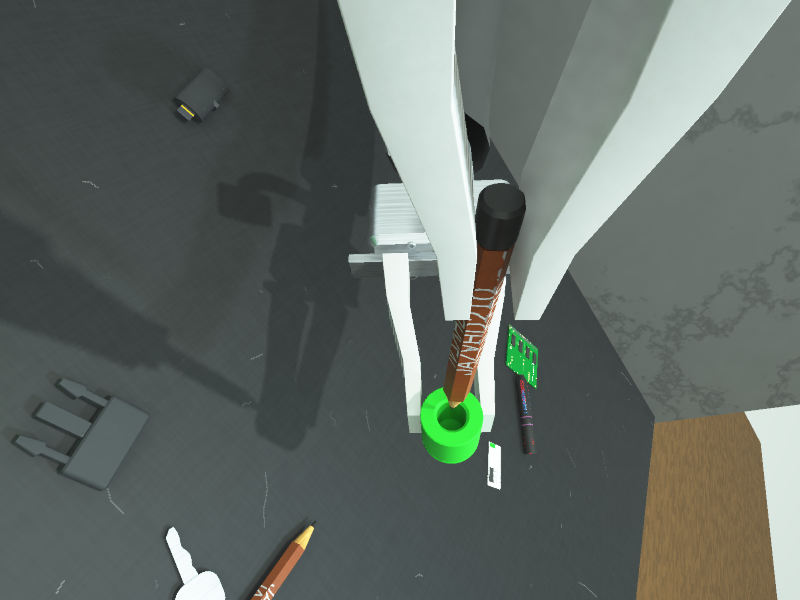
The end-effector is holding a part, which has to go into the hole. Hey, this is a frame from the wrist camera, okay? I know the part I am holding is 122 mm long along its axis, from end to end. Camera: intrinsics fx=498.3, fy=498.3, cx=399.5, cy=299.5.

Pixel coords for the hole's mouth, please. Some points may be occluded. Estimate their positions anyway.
[451, 415]
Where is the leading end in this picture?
[452, 408]
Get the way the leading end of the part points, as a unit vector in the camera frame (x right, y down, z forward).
[0.00, 0.54, 0.84]
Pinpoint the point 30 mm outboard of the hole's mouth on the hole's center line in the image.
[453, 385]
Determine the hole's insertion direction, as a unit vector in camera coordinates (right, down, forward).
[0.06, 0.55, 0.83]
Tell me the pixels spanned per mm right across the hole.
2.4
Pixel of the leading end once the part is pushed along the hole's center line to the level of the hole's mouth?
[451, 413]
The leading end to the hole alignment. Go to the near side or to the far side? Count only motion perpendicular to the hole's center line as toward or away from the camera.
near side
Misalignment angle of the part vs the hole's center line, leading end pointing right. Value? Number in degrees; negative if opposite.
-4
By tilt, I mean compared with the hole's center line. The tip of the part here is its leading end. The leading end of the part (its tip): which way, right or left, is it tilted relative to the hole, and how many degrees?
Left, 4°
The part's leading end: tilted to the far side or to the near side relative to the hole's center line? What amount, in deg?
far side, 1°
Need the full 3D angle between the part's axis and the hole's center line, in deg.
4°
